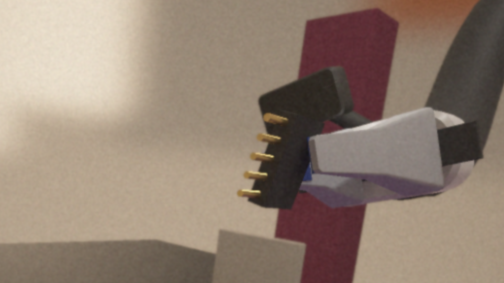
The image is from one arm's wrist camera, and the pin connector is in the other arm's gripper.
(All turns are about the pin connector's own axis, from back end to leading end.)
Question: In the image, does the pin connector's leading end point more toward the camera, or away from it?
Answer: Toward
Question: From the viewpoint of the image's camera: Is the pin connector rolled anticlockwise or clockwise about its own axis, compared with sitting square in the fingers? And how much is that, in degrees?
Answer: Clockwise, 30 deg
